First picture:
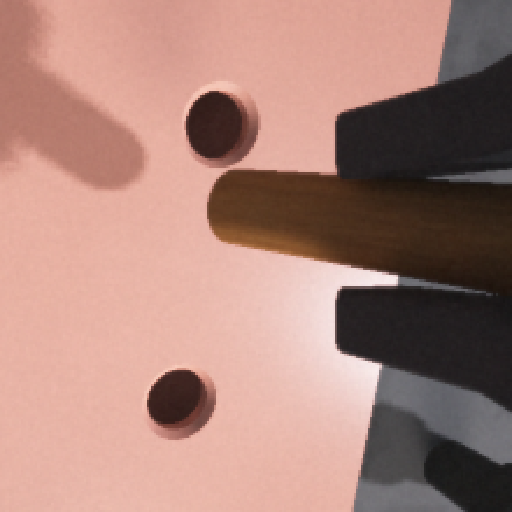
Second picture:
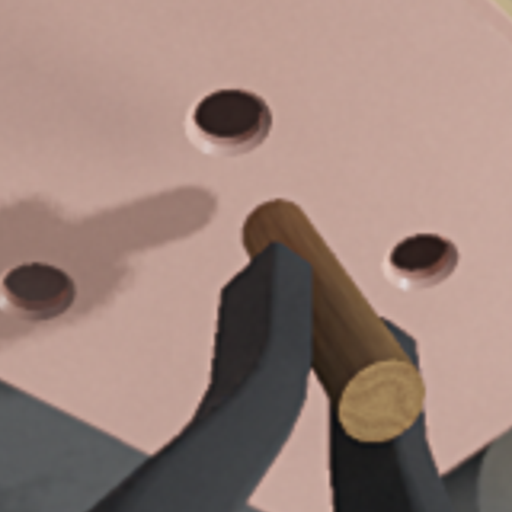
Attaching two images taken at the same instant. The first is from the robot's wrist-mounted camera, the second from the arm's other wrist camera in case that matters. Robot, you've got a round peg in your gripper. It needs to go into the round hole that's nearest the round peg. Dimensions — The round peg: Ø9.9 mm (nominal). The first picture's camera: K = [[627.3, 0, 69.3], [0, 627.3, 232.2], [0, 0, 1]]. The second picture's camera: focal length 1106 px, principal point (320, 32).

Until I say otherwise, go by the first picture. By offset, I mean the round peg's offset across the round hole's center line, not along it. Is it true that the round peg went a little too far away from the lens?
No

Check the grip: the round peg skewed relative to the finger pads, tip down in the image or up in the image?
up

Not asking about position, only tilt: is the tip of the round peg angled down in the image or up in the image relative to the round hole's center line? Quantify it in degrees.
down, 4°

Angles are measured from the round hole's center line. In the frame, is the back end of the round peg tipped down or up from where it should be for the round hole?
up

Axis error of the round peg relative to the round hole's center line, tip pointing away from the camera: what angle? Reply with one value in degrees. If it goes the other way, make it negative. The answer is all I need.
-18

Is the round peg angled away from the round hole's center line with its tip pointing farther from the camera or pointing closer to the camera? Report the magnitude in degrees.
closer, 18°

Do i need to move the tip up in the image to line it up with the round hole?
yes

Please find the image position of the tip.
(234, 206)

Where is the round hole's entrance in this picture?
(220, 125)

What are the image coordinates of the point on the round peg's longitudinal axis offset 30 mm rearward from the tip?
(483, 236)

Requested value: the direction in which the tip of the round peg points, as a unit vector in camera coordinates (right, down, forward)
[-0.53, -0.13, 0.84]

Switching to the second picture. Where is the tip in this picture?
(274, 231)

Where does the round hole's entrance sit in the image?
(228, 122)

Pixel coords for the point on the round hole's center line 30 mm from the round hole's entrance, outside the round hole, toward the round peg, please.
(244, 269)

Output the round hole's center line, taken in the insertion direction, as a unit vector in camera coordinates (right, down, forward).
[-0.13, -0.54, 0.83]

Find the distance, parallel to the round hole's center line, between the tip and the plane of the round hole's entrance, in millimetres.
13.1 mm

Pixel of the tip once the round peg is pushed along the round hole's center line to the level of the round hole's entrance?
(266, 171)

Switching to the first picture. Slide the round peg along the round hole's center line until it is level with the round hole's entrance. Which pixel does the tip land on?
(192, 194)
